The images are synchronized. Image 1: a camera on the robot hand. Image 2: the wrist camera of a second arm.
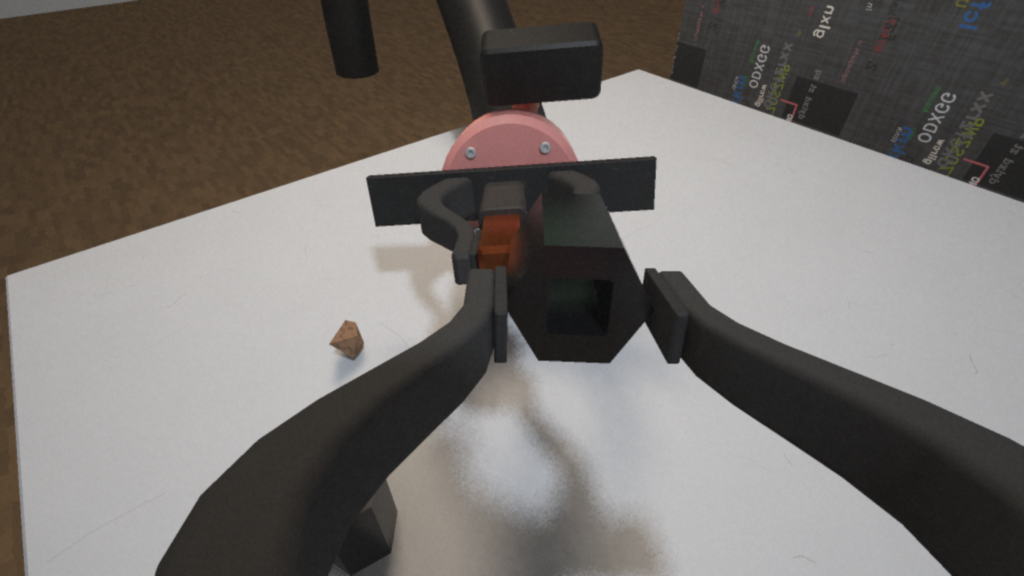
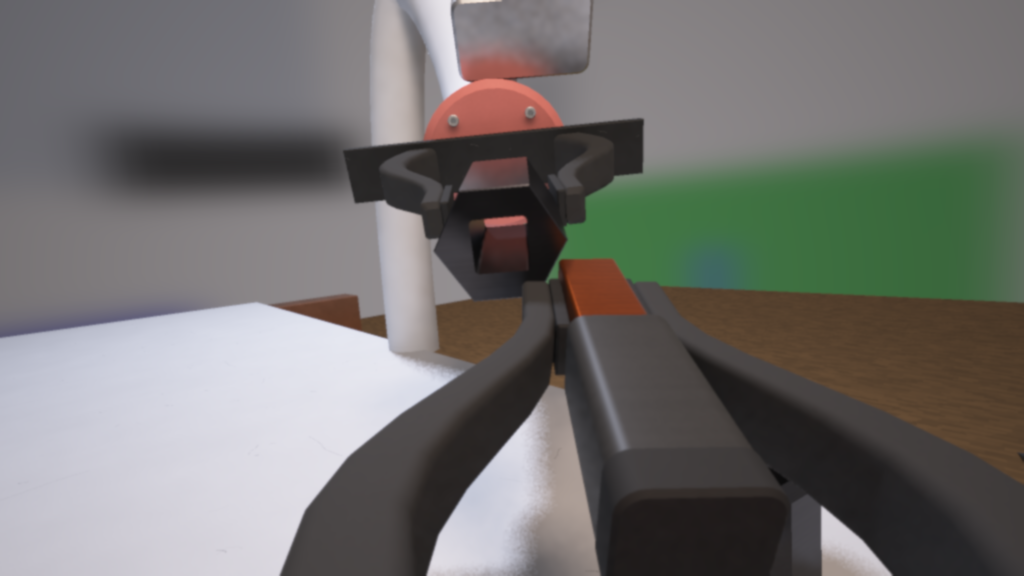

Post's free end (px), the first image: (500, 268)
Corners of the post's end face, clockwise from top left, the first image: (480, 252), (517, 250), (519, 283), (484, 285)
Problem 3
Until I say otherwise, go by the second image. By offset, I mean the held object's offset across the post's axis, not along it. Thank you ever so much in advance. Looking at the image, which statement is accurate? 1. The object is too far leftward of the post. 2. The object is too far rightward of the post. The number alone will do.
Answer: 1
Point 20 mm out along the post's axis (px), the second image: (572, 253)
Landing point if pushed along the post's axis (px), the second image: (500, 249)
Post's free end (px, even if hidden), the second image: (584, 281)
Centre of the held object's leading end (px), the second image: (500, 246)
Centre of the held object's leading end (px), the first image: (567, 240)
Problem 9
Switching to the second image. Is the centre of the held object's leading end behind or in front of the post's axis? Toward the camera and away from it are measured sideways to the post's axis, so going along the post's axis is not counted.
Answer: In front
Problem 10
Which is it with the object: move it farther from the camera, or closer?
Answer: Move it farther from the camera, 12.2 mm.
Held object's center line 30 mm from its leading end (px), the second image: (503, 212)
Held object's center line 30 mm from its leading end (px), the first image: (575, 287)
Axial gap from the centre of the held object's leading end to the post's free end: 2.7 mm
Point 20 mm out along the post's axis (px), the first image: (498, 298)
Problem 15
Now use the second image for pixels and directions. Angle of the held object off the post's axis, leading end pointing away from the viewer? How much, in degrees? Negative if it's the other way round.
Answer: -0.7
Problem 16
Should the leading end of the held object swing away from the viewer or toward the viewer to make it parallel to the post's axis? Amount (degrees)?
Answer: Away, 0.7°
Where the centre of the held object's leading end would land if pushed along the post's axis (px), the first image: (566, 237)
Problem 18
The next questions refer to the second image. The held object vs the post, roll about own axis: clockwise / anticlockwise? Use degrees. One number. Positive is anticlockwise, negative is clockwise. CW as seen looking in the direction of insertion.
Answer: -5.4
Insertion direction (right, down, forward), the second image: [0.02, 0.40, -0.92]
